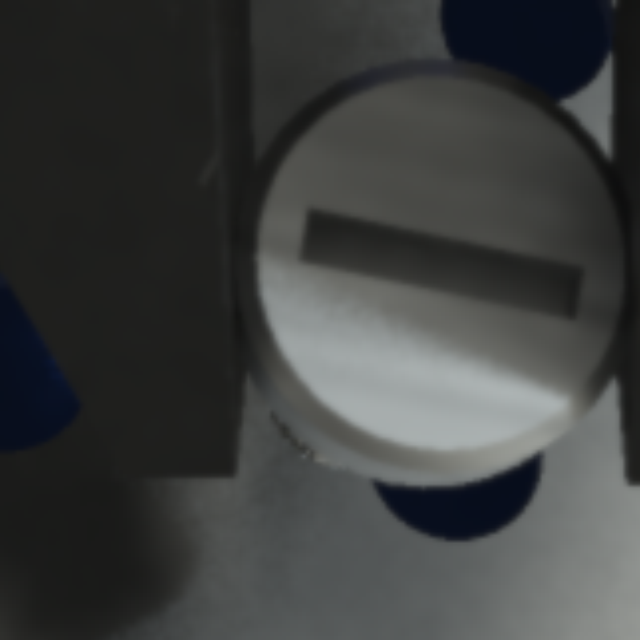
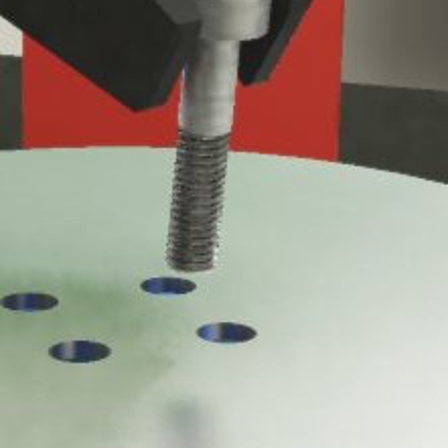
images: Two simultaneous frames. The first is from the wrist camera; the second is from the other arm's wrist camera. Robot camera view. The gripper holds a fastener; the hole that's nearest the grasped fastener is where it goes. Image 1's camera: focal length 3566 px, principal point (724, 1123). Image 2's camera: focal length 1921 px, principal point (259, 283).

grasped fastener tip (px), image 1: (346, 390)
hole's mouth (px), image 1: (455, 453)
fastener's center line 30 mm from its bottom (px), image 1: (429, 281)
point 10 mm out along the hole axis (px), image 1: (483, 394)
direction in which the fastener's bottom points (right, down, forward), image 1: [-0.18, -0.10, 0.98]
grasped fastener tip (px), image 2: (190, 264)
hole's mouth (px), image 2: (226, 332)
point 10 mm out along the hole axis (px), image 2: (228, 250)
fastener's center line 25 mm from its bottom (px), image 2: (211, 52)
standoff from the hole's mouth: 9 mm
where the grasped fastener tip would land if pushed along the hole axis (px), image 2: (189, 339)
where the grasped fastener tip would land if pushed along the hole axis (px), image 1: (329, 443)
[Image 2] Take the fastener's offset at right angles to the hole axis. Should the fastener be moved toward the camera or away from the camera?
away from the camera
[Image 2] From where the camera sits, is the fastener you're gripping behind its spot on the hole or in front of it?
In front
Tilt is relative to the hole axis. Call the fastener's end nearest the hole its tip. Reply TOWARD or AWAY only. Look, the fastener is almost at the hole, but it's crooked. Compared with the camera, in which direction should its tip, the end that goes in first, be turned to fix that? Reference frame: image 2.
TOWARD
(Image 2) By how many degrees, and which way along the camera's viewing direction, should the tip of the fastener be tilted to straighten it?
6° toward the camera
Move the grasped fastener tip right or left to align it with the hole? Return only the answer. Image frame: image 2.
right
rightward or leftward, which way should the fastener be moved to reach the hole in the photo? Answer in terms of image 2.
rightward
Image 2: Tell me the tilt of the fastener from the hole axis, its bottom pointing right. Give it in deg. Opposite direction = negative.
-4
